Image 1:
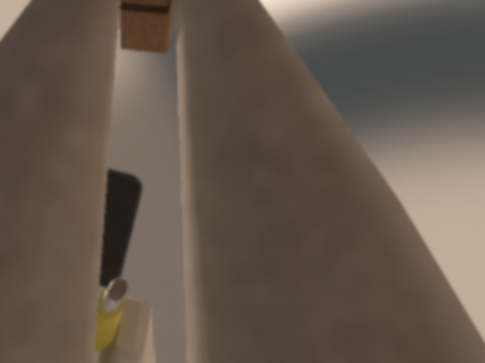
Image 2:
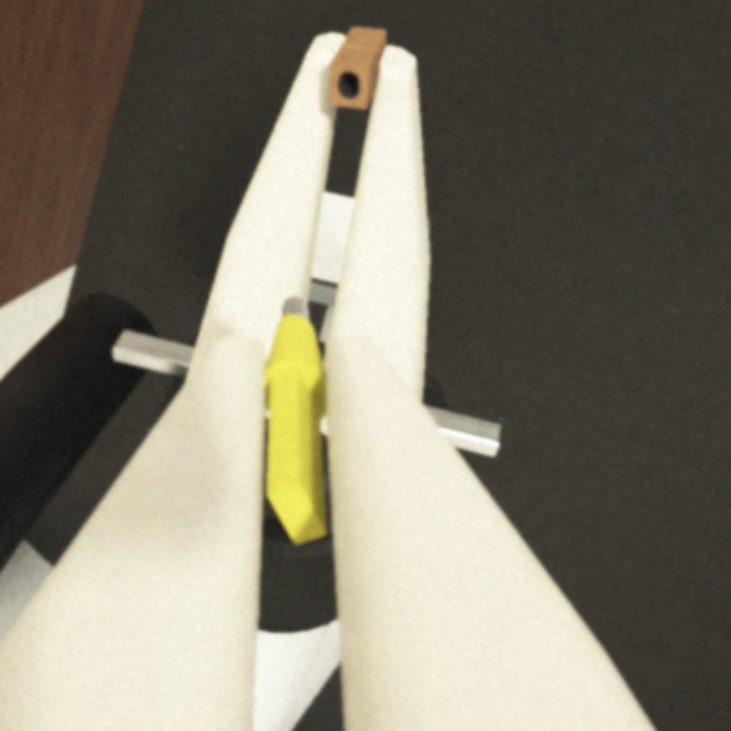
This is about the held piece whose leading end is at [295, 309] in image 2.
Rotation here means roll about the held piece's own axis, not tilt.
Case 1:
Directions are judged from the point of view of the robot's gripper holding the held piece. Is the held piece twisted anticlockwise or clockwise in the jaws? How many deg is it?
22° anticlockwise
